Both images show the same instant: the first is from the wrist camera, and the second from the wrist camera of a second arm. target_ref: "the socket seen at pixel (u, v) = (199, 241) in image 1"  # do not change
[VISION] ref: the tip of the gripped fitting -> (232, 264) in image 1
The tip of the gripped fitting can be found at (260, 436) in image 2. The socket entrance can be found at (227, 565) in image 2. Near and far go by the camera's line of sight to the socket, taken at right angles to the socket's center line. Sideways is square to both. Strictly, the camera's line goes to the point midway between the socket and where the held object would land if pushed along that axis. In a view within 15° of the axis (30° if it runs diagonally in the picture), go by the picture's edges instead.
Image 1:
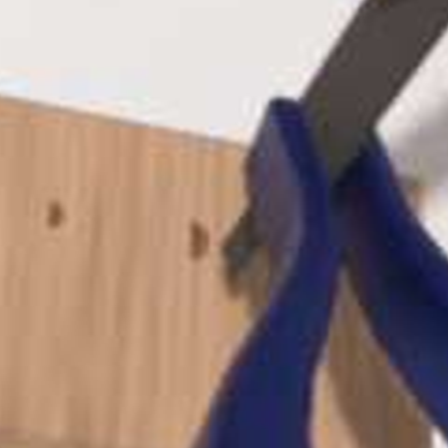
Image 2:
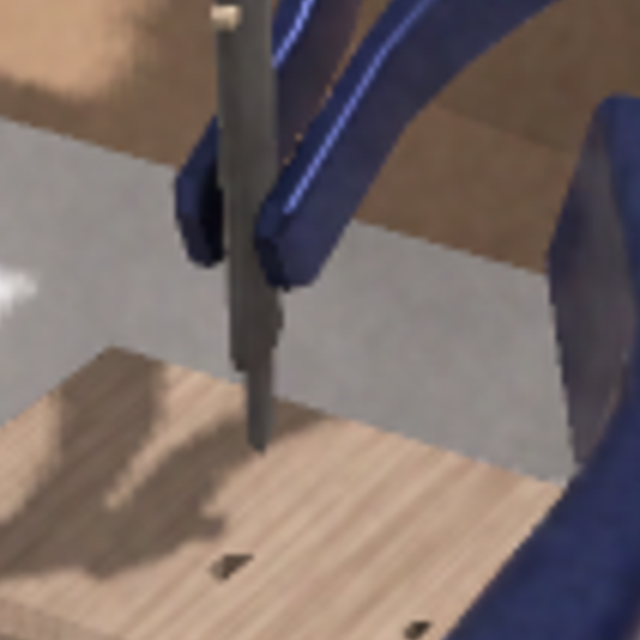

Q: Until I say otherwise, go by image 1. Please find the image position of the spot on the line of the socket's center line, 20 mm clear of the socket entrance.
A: (266, 156)
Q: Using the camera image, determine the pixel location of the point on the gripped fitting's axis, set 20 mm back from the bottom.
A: (309, 151)
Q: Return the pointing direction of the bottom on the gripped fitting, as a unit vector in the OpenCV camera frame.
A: [-0.22, 0.57, 0.79]
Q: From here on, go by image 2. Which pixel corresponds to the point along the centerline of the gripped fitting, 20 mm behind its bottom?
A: (251, 219)
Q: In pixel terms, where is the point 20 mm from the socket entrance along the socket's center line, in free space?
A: (238, 336)
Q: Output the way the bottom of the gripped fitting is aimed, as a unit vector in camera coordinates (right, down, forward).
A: [0.04, 0.81, 0.58]
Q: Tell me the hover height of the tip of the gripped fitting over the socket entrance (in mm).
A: 8.1
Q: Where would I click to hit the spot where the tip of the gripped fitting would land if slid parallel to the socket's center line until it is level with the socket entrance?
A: (256, 526)
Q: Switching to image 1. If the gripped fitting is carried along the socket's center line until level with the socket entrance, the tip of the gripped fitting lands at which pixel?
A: (206, 294)
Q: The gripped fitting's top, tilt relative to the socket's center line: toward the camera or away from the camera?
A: Away
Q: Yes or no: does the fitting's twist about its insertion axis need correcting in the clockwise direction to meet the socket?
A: Yes
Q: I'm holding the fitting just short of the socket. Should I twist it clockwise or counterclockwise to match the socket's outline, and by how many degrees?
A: Clockwise, 17 degrees.
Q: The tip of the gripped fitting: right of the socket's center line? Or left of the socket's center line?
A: Right
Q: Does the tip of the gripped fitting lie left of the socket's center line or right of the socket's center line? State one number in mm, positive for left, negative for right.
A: -4.2
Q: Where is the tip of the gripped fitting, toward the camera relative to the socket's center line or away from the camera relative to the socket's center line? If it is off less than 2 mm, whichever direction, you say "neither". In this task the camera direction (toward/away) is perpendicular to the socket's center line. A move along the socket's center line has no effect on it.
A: Toward
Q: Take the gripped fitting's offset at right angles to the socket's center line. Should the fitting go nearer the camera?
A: No
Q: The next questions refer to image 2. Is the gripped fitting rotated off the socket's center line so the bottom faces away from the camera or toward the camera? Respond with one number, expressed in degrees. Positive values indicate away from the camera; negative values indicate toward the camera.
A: 7
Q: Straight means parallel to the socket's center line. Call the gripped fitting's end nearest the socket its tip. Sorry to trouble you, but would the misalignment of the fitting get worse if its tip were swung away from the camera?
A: Yes
